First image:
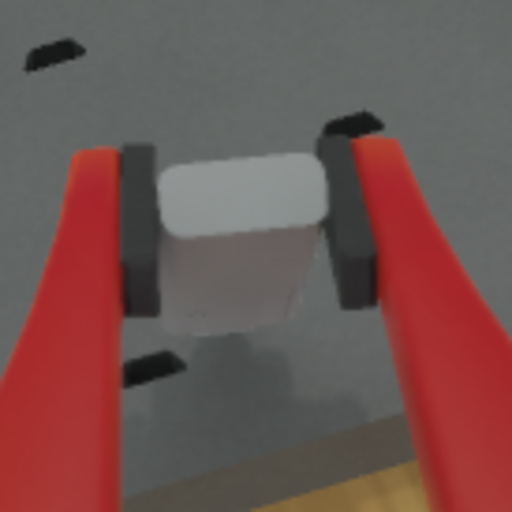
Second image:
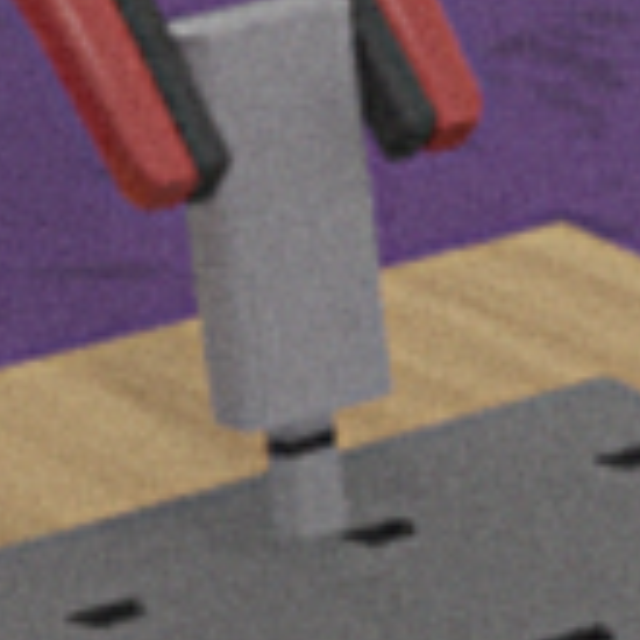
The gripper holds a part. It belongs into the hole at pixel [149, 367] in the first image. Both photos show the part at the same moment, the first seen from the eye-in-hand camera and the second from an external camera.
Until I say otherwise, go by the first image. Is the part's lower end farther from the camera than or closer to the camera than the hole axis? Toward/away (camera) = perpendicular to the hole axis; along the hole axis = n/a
farther

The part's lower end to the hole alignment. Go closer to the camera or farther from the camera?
closer

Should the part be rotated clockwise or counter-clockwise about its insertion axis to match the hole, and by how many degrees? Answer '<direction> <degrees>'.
counter-clockwise 10

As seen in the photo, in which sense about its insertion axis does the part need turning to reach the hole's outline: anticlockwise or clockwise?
anticlockwise

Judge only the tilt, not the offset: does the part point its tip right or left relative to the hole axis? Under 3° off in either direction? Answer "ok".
left

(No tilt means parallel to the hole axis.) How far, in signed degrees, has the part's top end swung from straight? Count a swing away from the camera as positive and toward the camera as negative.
-13°

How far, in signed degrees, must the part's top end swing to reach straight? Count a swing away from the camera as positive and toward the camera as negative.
+13°
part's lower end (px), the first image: (221, 325)
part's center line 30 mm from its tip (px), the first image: (240, 209)
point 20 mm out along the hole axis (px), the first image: (117, 250)
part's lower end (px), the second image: (317, 530)
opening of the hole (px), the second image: (382, 532)
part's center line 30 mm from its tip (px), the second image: (261, 64)
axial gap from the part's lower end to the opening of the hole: 2.1 mm
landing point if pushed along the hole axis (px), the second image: (313, 560)
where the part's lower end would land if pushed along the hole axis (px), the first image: (224, 336)
